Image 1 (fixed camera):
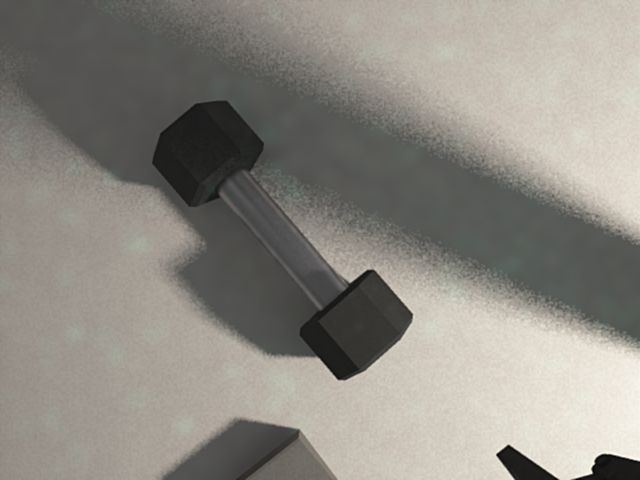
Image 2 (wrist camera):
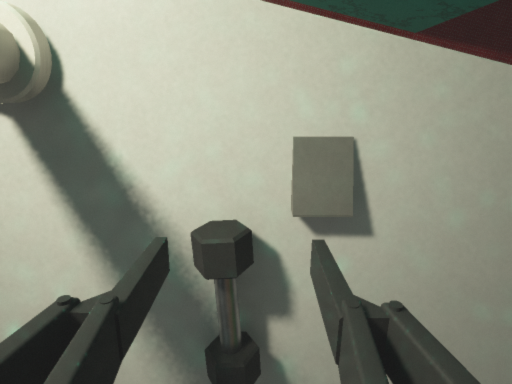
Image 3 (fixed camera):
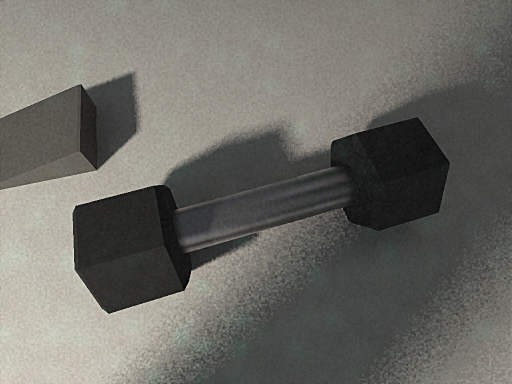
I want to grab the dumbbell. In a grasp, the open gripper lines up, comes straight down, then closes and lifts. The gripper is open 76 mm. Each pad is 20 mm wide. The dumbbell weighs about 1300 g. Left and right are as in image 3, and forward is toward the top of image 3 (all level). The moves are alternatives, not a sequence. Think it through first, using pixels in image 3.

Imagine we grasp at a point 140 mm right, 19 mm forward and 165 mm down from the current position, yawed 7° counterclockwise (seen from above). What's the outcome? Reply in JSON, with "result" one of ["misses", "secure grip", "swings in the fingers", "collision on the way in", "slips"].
Open fingertips: (244, 156) and (288, 262)
Their height above the table: 10 mm
Way in: clear.
The fingers overlap it by 29 mm from their tips.
Width at the pads: 23 mm
Once gripped, the pads press on it head-on.
Weight: about 1300 g
Center of mass: (267, 207), 2 mm horizontally from the middle of where it's gripped
The pads can hold that.
Answer: {"result": "secure grip"}

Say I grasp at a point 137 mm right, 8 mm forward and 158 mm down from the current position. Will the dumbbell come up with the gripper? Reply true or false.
Open fingertips: (245, 163) and (276, 281)
Their height above the table: 17 mm
Way in: clear.
The fingers overlap it by 22 mm from their tips.
Width at the pads: 24 mm
Once gripped, the pads press on it head-on.
Weight: about 1300 g
Center of mass: (267, 207), 5 mm horizontally from the middle of where it's gripped
The pads can hold that.
Answer: true
